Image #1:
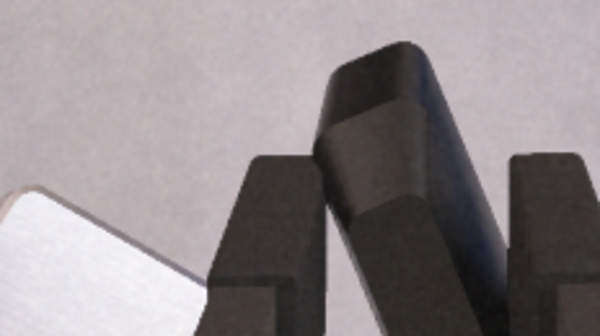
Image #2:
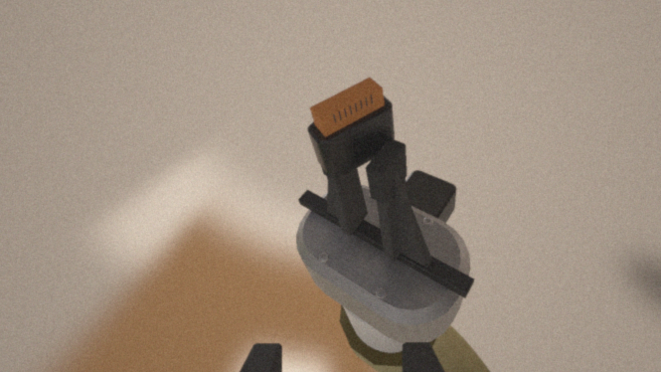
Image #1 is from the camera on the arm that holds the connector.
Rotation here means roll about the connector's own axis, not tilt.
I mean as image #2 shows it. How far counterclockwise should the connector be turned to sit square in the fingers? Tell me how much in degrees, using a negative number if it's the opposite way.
22.7
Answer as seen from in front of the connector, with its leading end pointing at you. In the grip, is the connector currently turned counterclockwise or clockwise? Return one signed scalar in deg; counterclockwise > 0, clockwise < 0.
-22.7
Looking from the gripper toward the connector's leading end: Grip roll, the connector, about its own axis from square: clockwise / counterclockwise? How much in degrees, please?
Counterclockwise, 22.7 degrees
